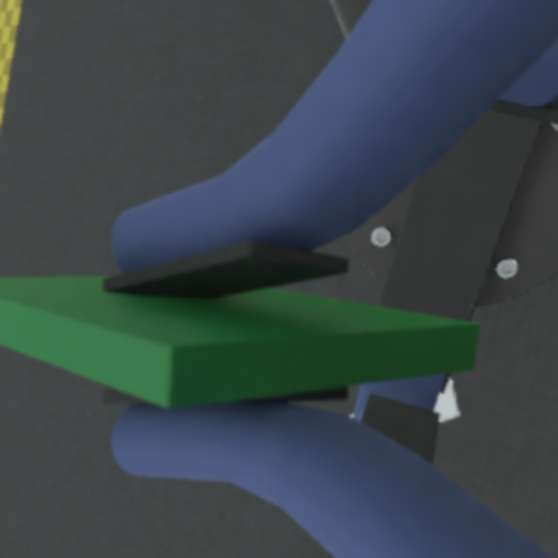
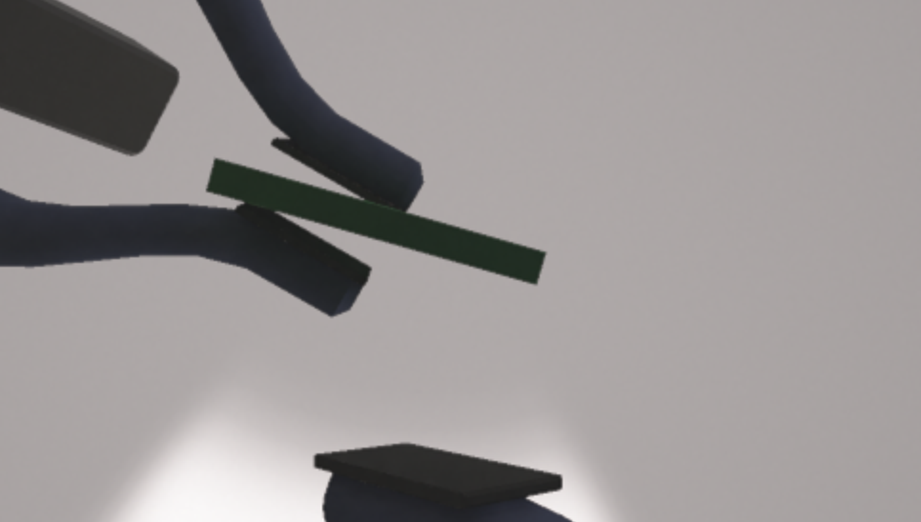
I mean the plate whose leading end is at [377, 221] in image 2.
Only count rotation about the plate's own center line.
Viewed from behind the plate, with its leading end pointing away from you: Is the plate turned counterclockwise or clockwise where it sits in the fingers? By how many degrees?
14 degrees clockwise
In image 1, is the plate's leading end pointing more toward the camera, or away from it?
away
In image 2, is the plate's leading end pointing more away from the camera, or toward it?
toward
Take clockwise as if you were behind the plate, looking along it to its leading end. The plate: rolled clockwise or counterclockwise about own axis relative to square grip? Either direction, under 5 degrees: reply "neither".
clockwise
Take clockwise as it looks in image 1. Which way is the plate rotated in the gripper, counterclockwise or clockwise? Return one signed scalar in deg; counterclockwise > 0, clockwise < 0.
-14
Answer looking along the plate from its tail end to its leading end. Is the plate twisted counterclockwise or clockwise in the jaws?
clockwise
